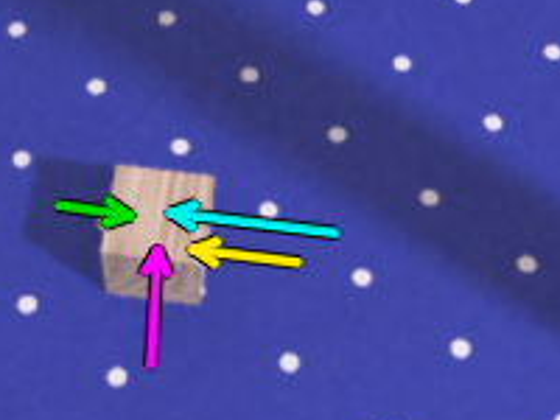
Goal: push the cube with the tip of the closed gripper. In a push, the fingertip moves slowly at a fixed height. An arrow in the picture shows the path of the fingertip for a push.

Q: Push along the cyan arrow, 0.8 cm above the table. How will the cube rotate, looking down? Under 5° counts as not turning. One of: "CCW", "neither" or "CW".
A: CCW
